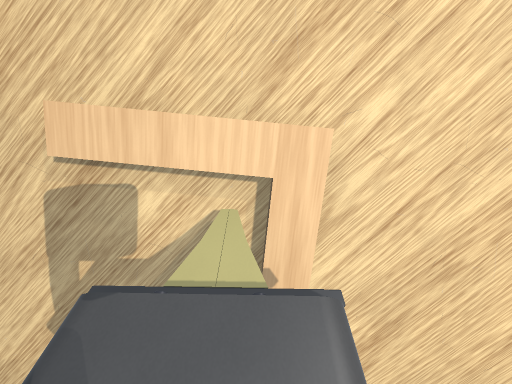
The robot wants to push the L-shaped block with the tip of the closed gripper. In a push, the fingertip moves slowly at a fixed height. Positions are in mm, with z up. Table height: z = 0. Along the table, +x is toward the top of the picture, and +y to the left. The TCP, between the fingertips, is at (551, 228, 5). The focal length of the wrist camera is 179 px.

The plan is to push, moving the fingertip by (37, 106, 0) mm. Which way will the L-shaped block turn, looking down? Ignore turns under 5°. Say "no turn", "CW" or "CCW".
no turn
